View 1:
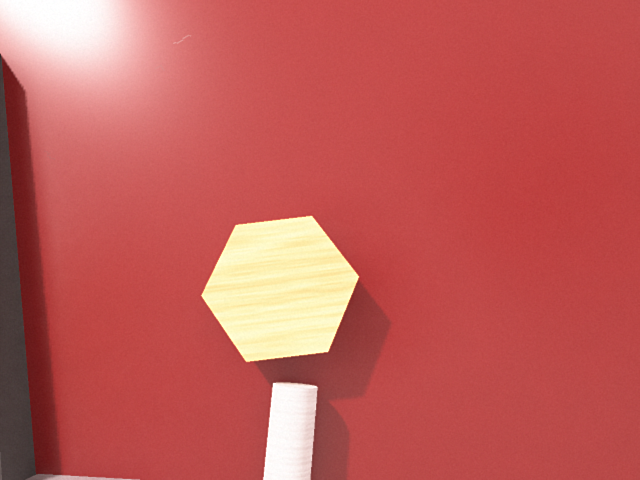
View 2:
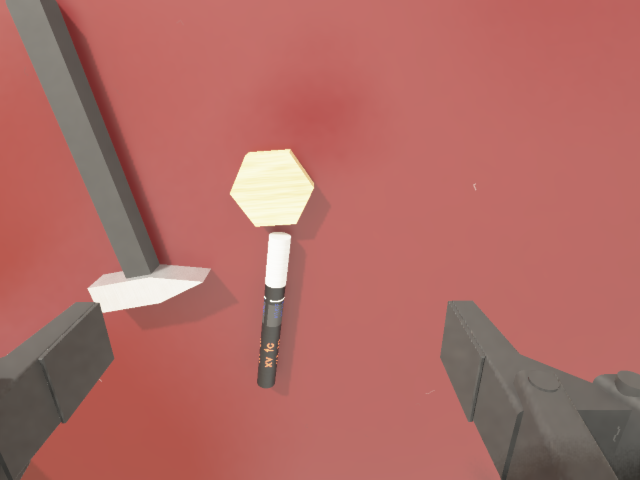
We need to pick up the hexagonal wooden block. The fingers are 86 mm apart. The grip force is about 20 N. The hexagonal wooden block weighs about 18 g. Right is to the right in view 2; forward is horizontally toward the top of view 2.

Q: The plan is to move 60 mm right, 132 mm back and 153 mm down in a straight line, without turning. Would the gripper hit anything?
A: No.
